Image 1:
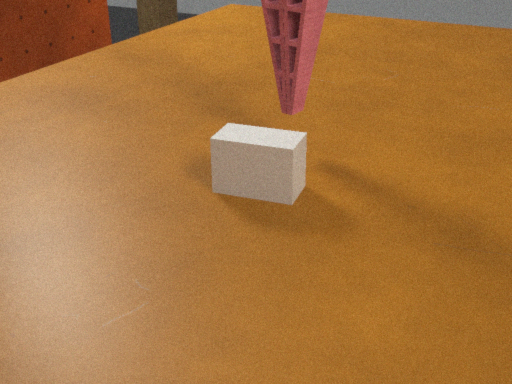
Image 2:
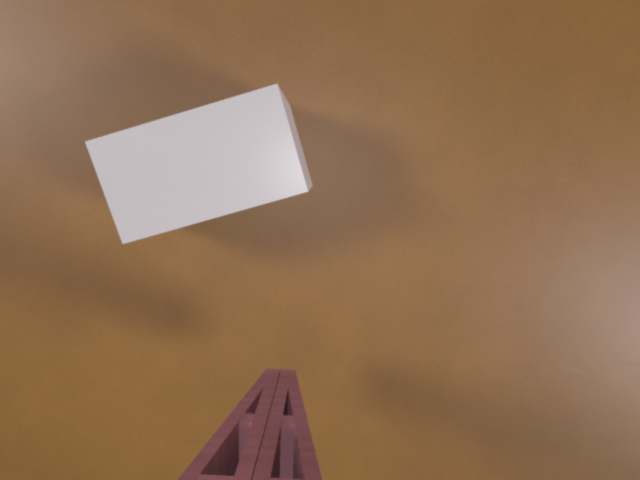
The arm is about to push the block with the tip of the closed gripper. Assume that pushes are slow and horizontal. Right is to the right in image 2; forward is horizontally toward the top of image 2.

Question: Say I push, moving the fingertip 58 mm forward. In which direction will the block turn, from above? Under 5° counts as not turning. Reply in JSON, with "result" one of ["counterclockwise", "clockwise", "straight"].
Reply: {"result": "counterclockwise"}

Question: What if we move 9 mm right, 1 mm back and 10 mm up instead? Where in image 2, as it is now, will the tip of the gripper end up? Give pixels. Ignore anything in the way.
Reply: (310, 416)

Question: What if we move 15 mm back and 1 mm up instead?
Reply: (280, 442)
